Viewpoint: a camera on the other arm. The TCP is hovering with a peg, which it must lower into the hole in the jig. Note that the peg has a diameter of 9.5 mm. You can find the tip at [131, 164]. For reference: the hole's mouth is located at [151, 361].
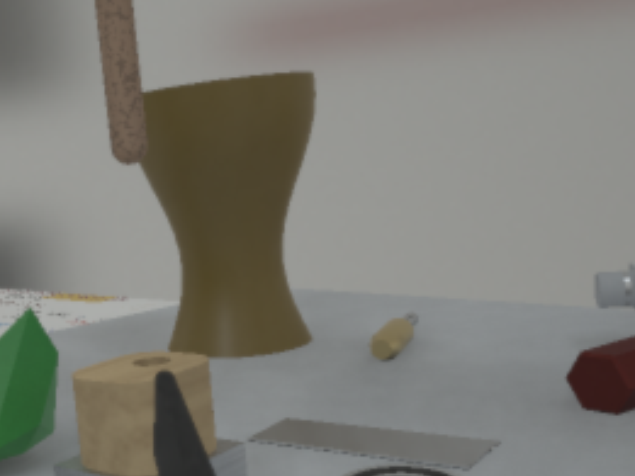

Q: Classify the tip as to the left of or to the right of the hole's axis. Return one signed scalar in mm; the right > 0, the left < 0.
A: -0.1
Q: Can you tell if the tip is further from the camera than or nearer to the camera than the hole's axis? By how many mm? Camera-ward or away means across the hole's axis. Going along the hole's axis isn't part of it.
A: Hard to tell from this view: somewhere between 11.0 mm nearer and 2.0 mm further. A closer look or another angle would help.
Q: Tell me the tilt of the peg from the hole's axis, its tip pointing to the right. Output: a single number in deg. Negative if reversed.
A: 0
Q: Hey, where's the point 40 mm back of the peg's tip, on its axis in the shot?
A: [114, 7]
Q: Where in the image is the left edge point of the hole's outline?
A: [131, 363]
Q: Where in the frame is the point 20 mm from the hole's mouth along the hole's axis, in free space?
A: [143, 288]
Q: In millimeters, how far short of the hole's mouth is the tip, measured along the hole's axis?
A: 52.7 mm
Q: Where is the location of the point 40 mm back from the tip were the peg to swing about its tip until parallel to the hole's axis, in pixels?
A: [115, 7]
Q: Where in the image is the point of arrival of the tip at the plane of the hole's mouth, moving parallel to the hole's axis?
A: [151, 361]
